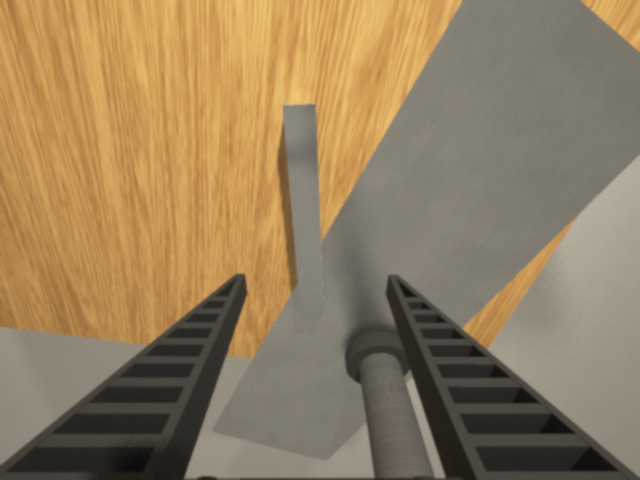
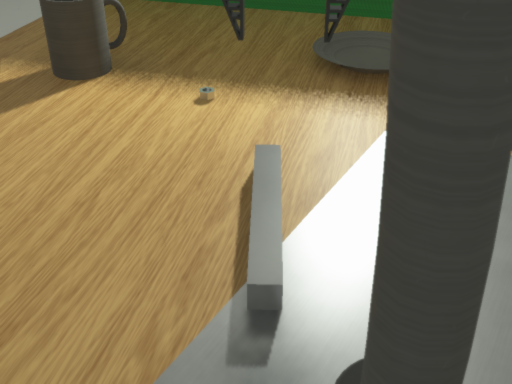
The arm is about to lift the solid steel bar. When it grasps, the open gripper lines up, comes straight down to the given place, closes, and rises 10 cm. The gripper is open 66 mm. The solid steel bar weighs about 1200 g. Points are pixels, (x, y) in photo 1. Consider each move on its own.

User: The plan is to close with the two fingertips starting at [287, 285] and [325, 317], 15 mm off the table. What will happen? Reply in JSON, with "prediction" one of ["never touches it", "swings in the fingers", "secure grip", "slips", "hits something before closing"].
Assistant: {"prediction": "slips"}

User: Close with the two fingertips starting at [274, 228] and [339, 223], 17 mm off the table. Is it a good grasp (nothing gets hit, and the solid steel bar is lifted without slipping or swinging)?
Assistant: Yes.

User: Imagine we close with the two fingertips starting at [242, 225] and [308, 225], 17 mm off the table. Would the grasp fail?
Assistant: Yes

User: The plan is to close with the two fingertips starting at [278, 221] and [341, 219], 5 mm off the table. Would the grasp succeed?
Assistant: Yes.

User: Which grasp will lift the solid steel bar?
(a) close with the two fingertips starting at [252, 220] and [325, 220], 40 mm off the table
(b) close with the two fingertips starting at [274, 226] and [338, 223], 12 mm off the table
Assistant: (b)

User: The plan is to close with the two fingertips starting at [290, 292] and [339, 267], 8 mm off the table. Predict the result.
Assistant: It swings in the fingers, since they grip too far from its center of mass.

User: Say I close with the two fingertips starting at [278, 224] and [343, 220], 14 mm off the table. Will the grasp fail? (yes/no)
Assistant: no

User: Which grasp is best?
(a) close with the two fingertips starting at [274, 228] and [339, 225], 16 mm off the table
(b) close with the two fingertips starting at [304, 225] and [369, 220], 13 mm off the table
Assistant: (a)

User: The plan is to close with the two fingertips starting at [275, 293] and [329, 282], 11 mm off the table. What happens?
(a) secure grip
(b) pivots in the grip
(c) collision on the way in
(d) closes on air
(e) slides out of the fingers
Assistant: b

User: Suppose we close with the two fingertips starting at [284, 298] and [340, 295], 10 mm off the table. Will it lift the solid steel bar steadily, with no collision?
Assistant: No
